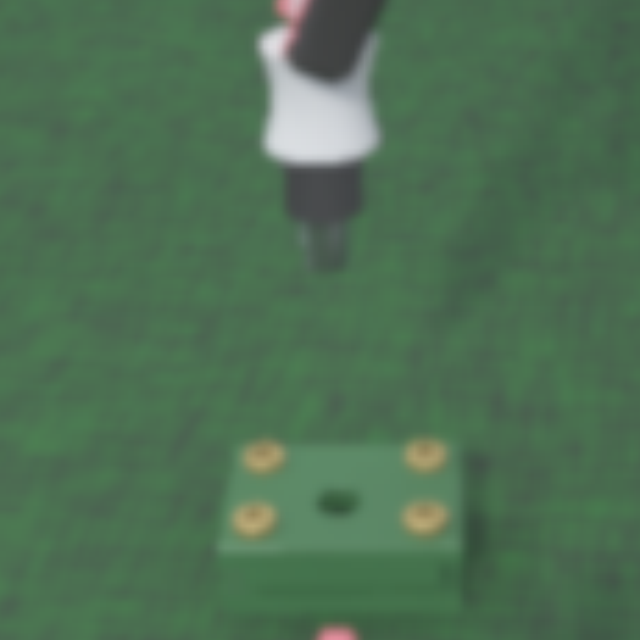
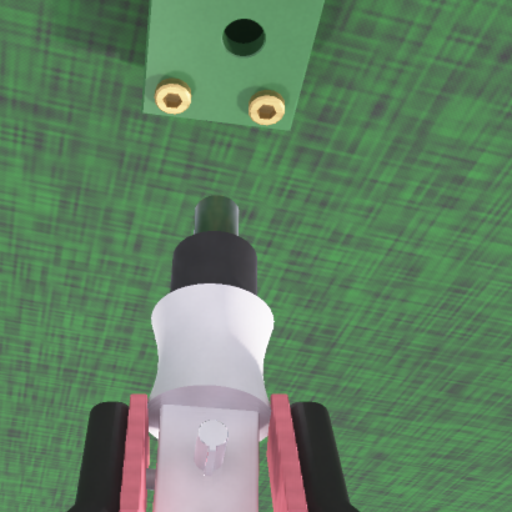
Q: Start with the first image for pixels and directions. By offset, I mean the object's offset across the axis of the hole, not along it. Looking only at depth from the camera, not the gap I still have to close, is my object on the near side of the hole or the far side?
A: It's on the far side.
